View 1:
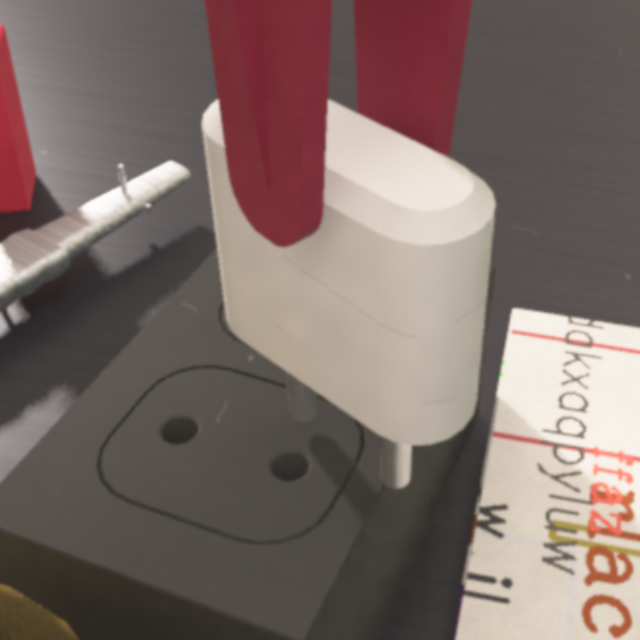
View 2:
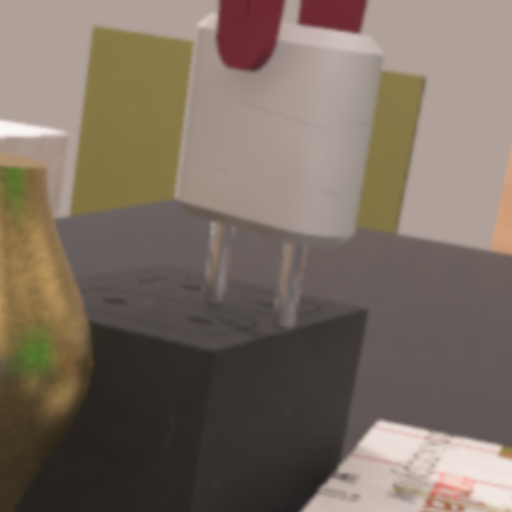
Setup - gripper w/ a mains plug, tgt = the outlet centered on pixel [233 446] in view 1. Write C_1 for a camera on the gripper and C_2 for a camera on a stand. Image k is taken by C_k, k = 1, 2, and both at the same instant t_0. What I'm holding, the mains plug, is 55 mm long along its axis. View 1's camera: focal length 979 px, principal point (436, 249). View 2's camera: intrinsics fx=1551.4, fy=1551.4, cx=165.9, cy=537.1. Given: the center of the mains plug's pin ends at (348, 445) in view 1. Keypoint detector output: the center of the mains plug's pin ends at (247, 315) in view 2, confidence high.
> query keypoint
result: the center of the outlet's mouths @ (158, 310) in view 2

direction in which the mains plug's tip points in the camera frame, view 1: [-0.04, 0.78, 0.63]
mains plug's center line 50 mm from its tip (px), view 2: (285, 50)
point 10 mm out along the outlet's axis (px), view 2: (165, 260)
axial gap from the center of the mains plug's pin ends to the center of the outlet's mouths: 2 mm
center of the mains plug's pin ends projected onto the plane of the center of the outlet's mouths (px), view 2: (245, 325)
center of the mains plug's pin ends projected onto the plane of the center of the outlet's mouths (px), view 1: (348, 454)
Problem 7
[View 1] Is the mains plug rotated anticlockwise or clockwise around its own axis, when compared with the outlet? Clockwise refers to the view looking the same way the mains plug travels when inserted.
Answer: clockwise
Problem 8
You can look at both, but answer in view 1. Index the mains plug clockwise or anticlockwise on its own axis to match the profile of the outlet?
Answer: anticlockwise
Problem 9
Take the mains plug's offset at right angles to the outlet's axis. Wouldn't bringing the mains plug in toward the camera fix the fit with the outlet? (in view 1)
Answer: No
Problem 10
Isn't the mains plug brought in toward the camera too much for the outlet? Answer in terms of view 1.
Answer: Yes
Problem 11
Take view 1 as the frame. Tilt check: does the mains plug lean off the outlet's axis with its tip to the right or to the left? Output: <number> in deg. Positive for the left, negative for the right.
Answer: -1.2
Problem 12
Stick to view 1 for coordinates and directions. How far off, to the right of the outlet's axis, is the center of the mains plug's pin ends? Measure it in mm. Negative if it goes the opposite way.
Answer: 17
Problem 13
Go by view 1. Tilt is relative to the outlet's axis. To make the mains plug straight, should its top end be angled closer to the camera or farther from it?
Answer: It should be angled farther from the camera.
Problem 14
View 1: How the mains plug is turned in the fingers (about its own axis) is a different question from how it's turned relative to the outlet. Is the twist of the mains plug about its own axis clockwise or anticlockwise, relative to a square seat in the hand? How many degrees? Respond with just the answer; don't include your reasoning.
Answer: anticlockwise, 5.5°
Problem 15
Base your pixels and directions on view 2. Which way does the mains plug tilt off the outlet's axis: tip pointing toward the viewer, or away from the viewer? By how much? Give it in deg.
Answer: away, 2.2°
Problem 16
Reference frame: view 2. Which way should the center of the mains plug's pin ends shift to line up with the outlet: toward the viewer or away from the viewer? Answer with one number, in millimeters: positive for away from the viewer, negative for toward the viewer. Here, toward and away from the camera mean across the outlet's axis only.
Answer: 2
